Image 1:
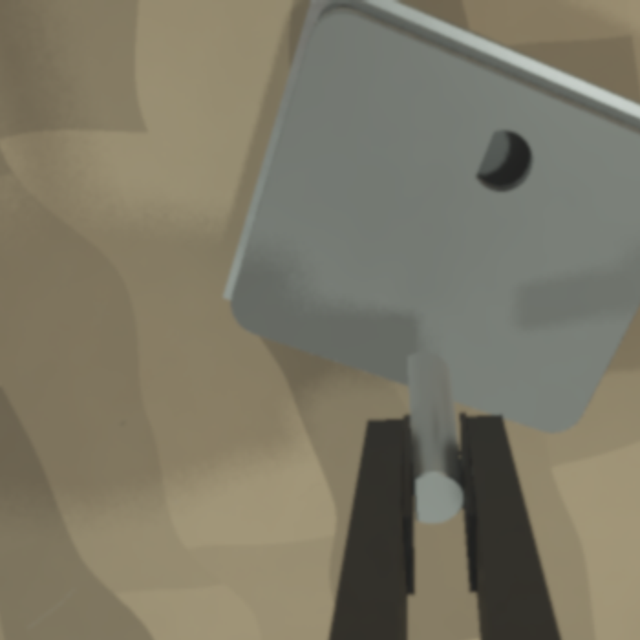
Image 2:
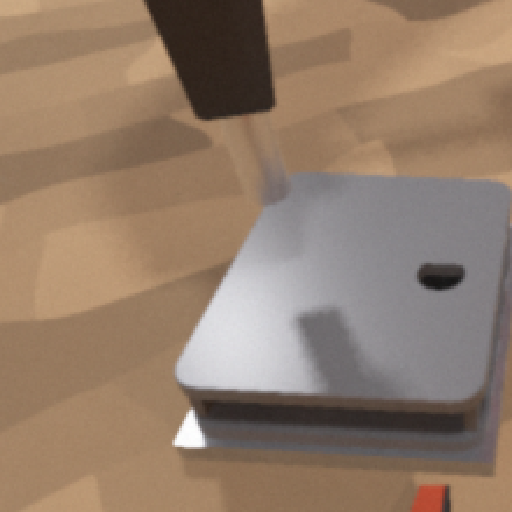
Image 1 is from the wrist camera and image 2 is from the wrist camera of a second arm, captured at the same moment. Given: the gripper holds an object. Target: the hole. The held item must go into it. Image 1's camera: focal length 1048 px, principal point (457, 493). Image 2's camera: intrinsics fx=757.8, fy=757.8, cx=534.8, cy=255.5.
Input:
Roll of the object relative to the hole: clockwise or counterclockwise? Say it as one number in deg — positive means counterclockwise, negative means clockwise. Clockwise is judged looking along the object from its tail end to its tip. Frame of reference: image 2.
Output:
23
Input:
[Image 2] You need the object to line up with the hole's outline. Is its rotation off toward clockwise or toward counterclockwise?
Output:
It's off toward counterclockwise.
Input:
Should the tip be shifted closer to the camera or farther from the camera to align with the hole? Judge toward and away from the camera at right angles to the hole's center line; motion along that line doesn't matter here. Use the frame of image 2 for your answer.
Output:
Closer
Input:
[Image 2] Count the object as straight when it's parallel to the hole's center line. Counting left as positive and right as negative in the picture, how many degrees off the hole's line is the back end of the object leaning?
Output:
3°
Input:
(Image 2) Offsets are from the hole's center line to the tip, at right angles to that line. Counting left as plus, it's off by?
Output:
39 mm
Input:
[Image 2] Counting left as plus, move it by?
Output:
-39 mm
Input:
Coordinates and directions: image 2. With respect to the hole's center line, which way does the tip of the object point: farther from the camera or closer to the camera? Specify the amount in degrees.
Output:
2° farther
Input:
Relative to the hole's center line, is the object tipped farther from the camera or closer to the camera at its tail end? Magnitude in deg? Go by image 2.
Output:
2° closer
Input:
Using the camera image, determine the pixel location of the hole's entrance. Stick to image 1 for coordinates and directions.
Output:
(502, 161)
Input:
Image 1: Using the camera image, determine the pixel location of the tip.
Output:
(423, 374)
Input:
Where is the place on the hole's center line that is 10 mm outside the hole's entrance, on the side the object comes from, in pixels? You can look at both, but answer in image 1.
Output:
(505, 175)
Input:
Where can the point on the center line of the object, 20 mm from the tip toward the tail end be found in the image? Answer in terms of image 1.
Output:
(427, 424)
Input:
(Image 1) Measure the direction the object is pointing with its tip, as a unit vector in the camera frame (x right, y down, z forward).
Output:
[-0.06, -0.58, 0.81]
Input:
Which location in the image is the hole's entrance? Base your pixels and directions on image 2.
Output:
(441, 274)
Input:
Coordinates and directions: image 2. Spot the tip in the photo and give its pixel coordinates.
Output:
(269, 192)
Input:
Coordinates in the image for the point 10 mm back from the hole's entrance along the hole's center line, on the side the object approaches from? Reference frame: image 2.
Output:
(438, 245)
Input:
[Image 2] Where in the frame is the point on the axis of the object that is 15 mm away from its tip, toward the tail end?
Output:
(252, 142)
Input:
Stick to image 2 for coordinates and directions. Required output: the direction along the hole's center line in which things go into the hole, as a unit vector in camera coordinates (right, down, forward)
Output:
[-0.01, 0.76, 0.65]
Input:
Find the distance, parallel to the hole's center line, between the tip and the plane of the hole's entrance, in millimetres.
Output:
23 mm
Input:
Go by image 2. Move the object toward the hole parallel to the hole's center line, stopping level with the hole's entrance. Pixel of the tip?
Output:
(288, 261)
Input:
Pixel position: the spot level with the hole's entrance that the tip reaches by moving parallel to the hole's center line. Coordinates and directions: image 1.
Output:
(422, 330)
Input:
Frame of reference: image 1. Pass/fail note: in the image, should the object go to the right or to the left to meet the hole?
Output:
To the right
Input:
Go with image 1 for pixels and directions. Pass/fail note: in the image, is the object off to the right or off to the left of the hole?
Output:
Off to the left
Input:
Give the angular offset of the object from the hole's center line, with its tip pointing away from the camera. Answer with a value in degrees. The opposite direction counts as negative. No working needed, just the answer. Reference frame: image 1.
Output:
-3
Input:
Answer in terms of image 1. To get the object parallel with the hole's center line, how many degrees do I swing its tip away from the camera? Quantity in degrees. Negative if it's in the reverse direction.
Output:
3
